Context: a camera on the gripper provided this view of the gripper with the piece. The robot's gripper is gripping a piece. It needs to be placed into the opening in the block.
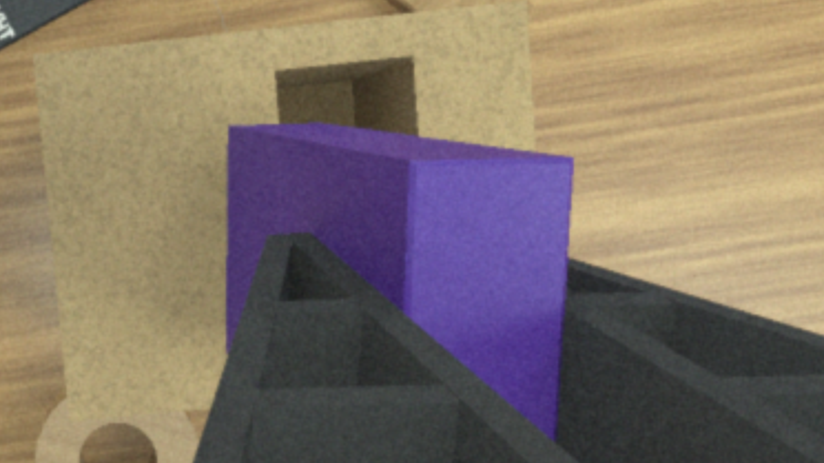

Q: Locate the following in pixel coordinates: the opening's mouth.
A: (353, 198)
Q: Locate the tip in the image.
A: (271, 239)
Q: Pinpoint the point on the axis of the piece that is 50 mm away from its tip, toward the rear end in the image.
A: (395, 311)
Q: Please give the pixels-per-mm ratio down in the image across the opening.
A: 7.9
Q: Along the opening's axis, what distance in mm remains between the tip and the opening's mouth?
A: Can't tell exactly from nearly end-on: probably 0 to 18 mm. A look from the side would settle it.
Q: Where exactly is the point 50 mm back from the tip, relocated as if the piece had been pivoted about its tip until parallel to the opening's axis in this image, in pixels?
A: (348, 265)
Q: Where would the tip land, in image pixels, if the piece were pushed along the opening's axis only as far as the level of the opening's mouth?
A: (265, 237)
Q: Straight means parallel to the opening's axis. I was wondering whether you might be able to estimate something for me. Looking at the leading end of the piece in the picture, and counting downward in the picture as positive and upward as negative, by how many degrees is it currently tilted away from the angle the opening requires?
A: -5°
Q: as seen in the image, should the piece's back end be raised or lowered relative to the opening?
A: it should be raised.
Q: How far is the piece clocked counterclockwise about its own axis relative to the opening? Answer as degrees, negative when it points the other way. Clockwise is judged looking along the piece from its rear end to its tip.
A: -5
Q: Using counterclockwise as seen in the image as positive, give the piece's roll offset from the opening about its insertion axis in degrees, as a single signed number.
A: -5
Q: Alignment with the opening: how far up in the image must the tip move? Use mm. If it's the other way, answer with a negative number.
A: +4.9
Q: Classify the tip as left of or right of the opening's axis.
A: left
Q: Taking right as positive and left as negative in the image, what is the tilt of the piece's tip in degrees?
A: -5°
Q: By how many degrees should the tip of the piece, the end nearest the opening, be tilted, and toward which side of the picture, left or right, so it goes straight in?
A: 5° to the right
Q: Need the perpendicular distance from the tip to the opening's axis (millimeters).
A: 12.1 mm
